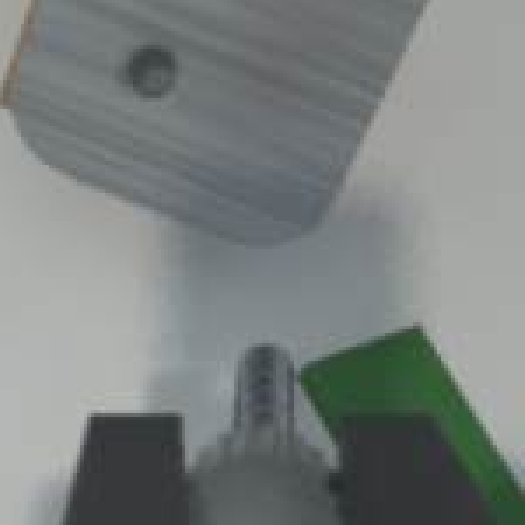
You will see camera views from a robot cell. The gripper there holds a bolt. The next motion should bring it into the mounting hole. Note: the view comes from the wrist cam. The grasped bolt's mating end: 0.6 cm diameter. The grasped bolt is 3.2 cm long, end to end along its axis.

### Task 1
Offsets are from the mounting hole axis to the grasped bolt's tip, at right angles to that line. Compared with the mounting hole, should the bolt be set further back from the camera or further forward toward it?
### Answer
Further forward
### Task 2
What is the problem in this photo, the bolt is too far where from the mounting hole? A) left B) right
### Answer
B
